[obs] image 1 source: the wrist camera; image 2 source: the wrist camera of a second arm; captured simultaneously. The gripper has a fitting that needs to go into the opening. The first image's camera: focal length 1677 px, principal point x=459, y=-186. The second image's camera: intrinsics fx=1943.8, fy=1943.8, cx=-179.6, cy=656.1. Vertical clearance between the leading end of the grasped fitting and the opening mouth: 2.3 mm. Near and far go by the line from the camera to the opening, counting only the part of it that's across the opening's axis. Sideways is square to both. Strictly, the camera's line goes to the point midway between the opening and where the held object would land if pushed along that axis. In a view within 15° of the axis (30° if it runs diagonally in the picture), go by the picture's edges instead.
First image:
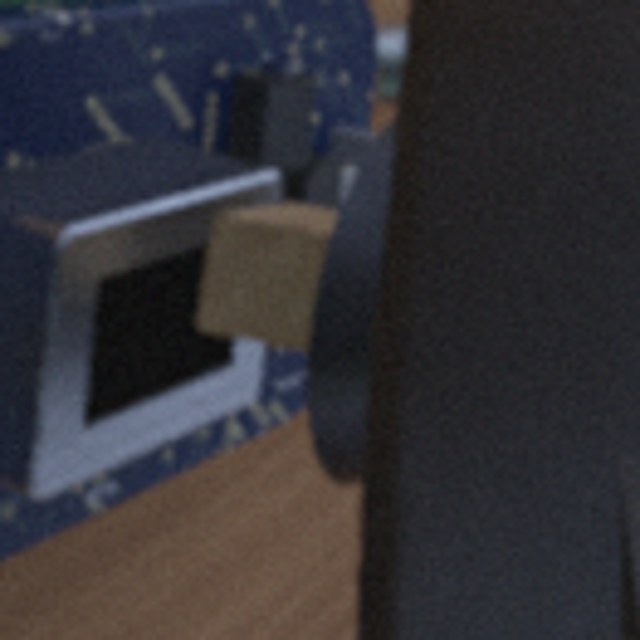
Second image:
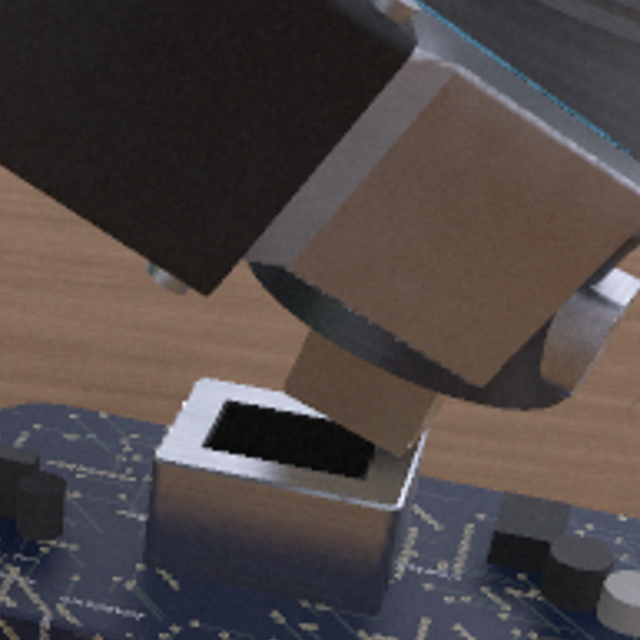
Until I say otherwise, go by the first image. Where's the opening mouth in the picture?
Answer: x=169, y=324
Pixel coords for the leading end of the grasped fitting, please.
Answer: x=241, y=261
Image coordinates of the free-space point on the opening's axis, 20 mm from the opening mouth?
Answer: x=372, y=401
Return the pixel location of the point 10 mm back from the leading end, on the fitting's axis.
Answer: x=354, y=283
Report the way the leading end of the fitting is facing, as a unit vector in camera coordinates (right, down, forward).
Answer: [-0.96, -0.10, 0.28]
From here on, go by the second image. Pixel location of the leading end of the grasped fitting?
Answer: x=354, y=411
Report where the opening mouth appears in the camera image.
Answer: x=293, y=438
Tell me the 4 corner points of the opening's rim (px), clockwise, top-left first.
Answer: x=228, y=401, x=380, y=430, x=362, y=478, x=205, y=446
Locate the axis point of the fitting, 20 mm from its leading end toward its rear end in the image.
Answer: x=433, y=259
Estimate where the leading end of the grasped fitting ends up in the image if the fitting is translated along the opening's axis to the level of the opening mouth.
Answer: x=350, y=429
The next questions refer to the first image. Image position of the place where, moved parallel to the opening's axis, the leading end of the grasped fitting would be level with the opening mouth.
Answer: x=219, y=254
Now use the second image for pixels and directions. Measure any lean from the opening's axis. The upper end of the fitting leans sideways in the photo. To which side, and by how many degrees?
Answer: Right, 15°
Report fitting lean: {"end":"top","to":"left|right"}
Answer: {"end":"top","to":"right"}
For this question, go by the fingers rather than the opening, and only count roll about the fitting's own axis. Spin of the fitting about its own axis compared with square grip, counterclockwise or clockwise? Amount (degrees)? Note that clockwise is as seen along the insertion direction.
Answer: Clockwise, 26 degrees
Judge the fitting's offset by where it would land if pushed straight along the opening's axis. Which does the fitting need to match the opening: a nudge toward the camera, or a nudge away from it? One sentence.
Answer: It needs a nudge toward the camera.
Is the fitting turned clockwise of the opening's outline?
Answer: Yes.
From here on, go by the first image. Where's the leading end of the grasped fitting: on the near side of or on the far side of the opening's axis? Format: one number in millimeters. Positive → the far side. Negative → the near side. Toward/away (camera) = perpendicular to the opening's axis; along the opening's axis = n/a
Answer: 3
